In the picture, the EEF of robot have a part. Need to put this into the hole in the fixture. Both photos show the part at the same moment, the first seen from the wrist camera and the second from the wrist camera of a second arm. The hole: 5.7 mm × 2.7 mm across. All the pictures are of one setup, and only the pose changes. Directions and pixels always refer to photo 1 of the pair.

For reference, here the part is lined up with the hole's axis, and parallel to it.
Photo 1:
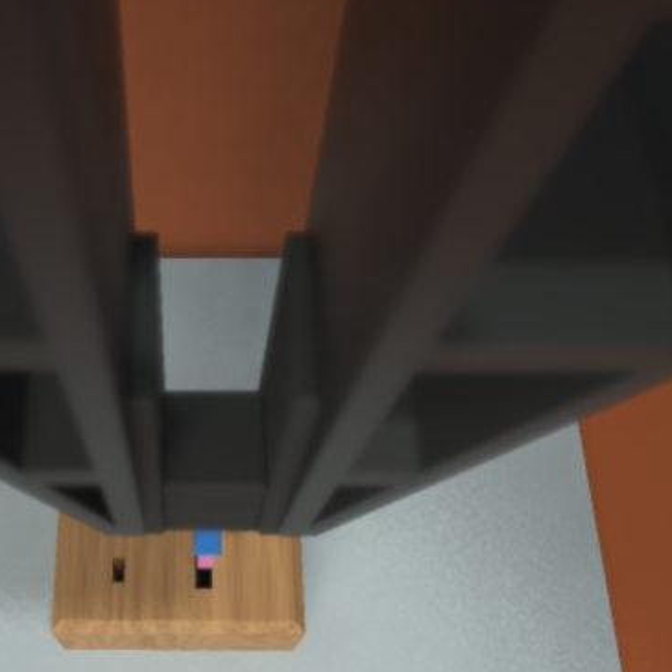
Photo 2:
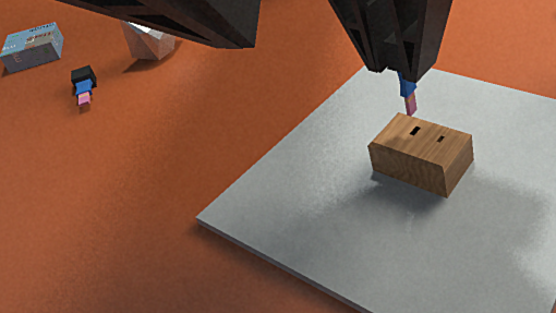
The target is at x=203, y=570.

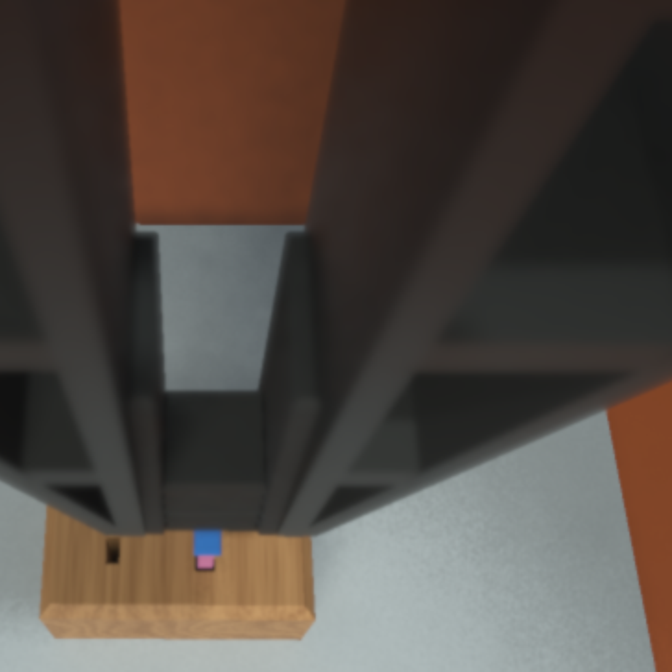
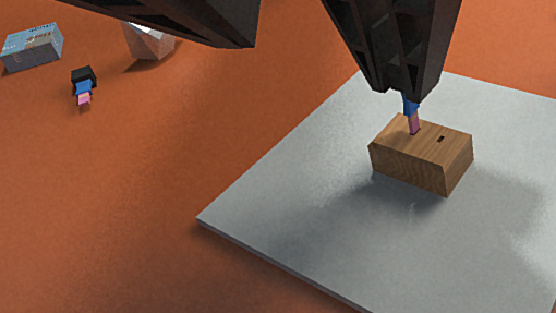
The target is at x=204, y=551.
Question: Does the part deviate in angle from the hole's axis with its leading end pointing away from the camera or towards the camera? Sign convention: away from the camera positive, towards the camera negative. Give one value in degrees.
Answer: 0

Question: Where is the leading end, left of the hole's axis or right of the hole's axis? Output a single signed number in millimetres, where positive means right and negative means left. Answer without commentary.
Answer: 0.0
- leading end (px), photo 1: x=205, y=550

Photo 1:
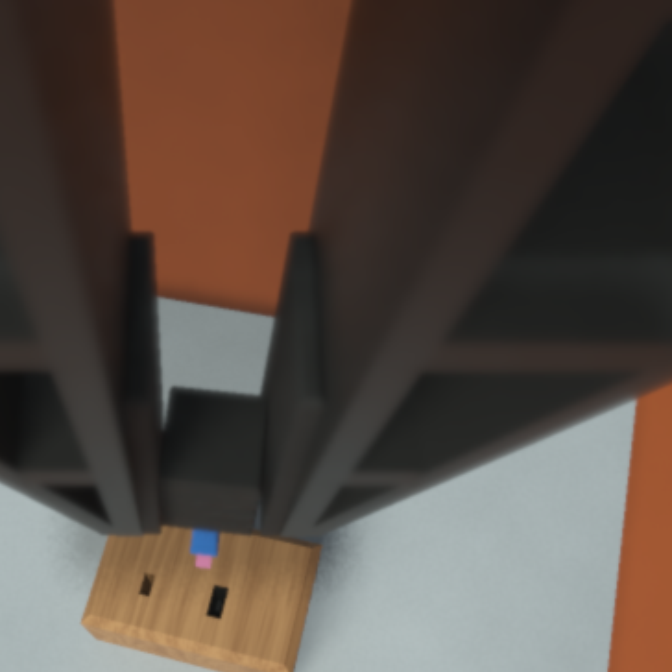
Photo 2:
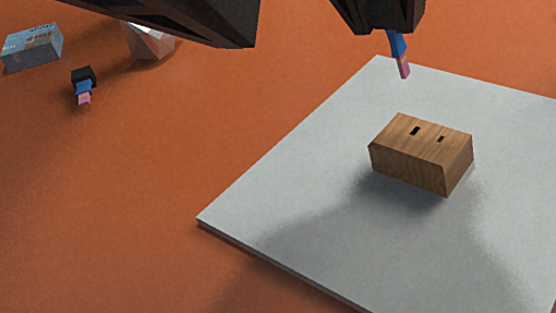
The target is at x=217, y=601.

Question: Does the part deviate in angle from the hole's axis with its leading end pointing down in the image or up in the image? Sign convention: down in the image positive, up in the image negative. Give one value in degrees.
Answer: -1

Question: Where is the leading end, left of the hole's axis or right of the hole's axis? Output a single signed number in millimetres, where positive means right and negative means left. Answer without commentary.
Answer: 0.1
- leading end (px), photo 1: x=205, y=550

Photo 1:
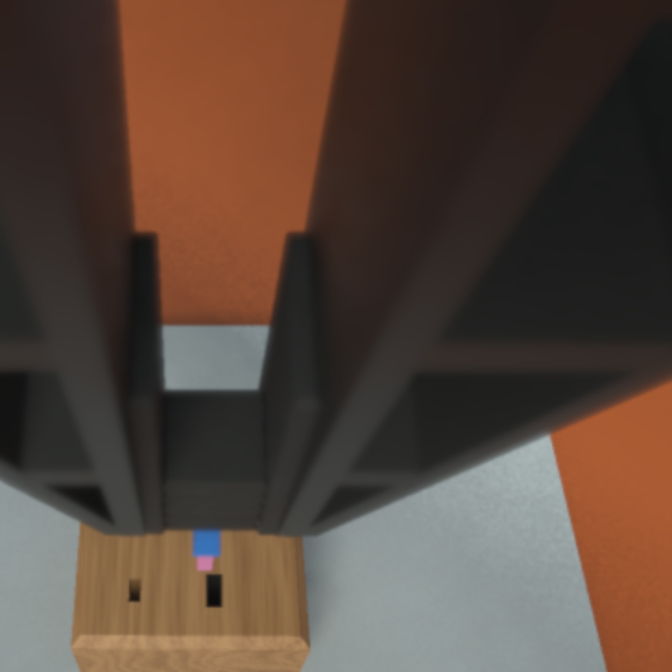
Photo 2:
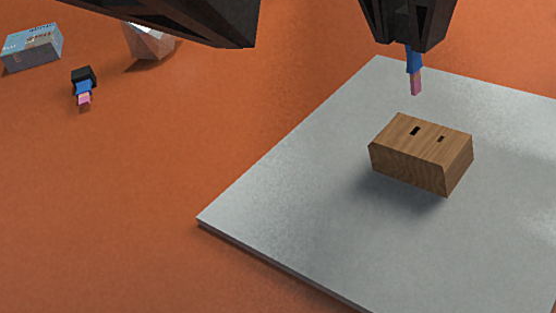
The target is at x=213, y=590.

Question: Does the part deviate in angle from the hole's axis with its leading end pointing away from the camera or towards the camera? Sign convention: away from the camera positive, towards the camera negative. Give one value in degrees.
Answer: 7

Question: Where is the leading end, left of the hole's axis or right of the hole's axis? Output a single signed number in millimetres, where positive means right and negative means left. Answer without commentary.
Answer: -1.8
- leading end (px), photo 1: x=204, y=553

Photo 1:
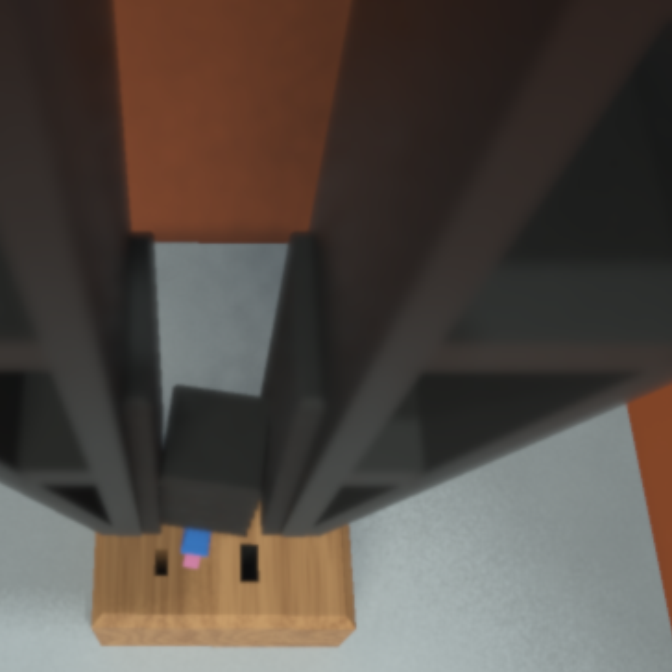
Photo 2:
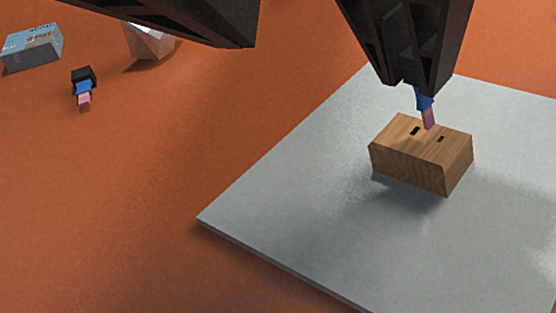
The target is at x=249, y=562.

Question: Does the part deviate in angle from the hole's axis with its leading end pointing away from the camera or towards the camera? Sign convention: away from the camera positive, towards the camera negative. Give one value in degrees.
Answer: -1

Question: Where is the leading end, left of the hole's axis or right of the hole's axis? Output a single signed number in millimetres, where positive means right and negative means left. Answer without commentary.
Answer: -8.2
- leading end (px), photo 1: x=192, y=550
